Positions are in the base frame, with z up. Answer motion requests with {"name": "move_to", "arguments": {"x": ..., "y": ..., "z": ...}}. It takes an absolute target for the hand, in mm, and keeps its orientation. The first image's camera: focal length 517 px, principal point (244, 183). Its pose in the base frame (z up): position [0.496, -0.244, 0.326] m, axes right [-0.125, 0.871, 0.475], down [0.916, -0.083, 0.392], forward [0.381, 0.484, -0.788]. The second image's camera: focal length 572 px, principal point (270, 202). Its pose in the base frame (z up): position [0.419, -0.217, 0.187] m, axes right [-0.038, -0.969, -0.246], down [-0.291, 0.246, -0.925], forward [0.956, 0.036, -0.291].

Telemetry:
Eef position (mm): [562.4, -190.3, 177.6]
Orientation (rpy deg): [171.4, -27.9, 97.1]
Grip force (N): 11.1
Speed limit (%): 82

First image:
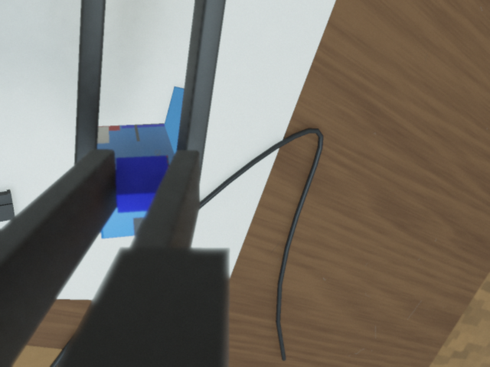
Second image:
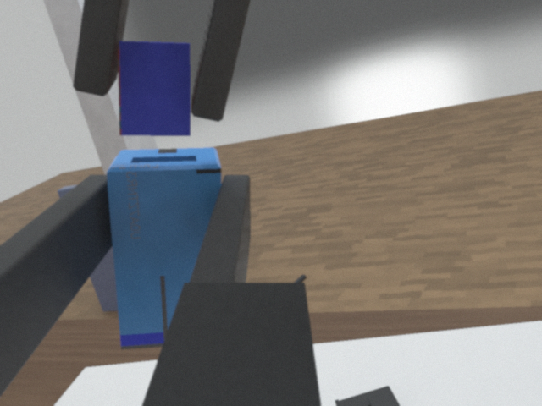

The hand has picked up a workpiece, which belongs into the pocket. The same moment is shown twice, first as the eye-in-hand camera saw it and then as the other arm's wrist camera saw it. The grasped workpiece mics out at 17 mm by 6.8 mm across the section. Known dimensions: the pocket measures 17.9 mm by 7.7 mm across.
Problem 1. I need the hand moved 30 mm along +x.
{"name": "move_to", "arguments": {"x": 592.4, "y": -190.3, "z": 177.6}}
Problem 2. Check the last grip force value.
11.1 N
